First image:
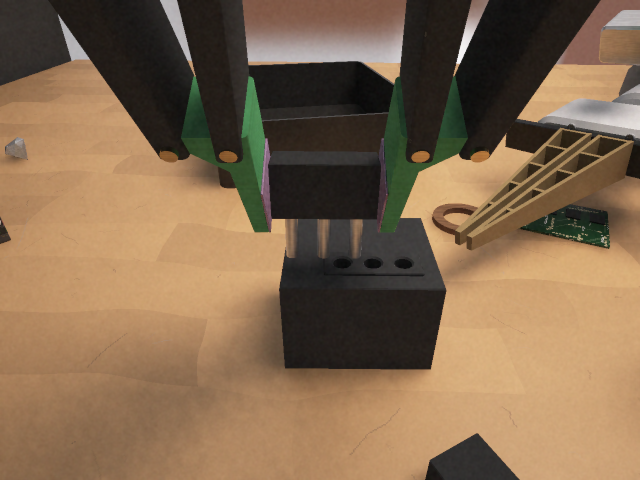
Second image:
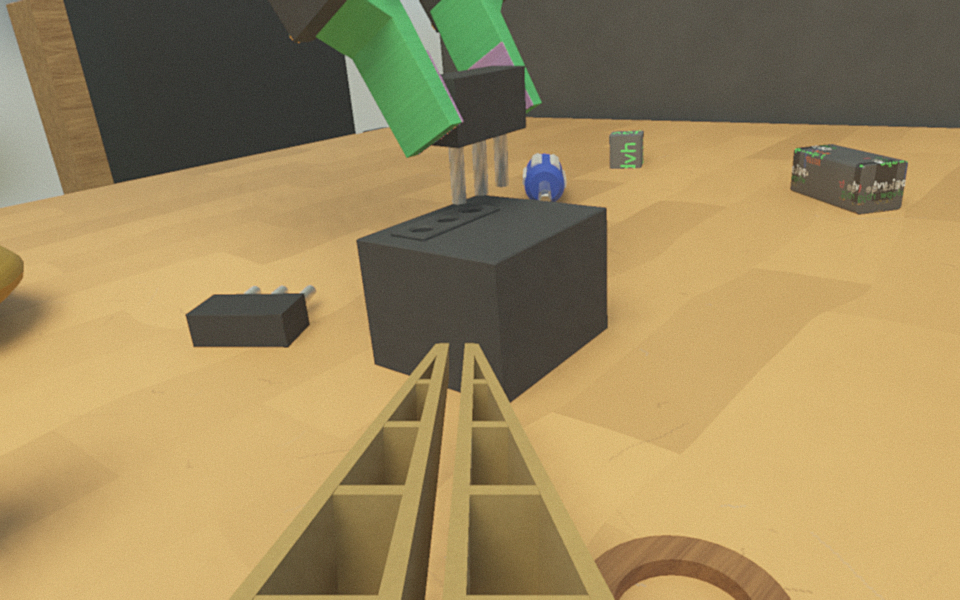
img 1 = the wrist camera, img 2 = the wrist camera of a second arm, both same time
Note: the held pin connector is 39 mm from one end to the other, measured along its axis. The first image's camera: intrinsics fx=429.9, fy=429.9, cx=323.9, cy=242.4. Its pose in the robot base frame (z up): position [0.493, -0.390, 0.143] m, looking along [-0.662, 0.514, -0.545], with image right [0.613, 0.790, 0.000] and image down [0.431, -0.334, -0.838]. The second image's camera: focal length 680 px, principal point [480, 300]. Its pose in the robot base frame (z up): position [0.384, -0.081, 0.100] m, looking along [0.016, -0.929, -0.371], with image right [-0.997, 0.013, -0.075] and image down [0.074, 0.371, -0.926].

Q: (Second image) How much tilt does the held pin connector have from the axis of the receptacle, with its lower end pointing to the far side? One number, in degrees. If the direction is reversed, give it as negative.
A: 2

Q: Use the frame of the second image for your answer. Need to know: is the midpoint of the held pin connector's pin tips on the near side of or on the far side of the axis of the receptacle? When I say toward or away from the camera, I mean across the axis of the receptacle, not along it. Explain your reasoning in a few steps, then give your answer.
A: The second image: lower end at [481, 193], receptacle at [447, 218]
The first image: lower end at [323, 255], receptacle at [372, 262]
Let g be the gap along the axis, d the offset away from the second image's camera, and s the offset to the right in the second image
s ≈ 11.9 mm
In the second image it looks 7.3 mm out along the axis: 0.97 g + 0.25 d - 0.01 s = 7.3
In the first image it looks -19.0 mm across the axis (right is positive): -0.68 d - 0.73 s = -19.0
Solving: g = 3.7 mm, d = 15.2 mm
Answer: Far side

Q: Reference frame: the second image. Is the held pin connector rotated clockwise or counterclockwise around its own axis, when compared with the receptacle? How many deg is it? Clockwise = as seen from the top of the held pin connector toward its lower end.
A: Counterclockwise, 1°

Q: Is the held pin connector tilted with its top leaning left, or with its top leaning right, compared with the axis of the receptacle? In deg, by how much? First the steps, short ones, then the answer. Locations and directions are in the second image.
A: Lower end at [481, 193]
30 mm back along its center line: [476, 101]
If it were straight, that would be at [474, 101]
The difference has a component of 1.7 px right
At about 3.12 px/mm, that's 1.7 / 3.12 = 0.5 mm
Its top leans asin(0.5 / 30) = 1° that way, so its lower end points left
Answer: Right, 1°

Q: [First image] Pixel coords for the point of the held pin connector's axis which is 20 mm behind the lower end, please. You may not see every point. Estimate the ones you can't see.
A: [324, 208]

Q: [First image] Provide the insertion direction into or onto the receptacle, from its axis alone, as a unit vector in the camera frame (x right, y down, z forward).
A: [0.00, 0.84, 0.55]

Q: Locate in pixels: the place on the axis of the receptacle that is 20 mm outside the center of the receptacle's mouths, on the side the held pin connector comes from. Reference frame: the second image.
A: [441, 155]

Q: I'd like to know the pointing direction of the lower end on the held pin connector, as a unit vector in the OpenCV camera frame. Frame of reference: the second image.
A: [0.06, 0.92, 0.40]

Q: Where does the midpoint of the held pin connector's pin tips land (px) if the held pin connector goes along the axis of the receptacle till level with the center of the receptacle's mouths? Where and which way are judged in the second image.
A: [482, 204]

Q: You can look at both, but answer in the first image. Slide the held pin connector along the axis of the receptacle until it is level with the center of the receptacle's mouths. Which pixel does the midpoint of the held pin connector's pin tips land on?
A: [323, 262]

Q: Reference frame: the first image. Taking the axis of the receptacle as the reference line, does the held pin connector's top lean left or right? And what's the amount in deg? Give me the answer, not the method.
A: 0°

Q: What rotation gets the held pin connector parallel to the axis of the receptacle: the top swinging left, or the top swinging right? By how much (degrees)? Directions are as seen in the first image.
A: 0°
